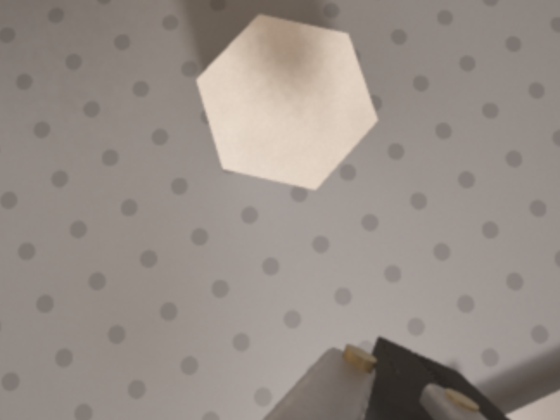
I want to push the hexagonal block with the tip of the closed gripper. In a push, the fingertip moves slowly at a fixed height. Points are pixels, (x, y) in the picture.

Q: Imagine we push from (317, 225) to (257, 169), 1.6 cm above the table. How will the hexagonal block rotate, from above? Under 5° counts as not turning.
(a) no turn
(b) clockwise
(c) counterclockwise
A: b
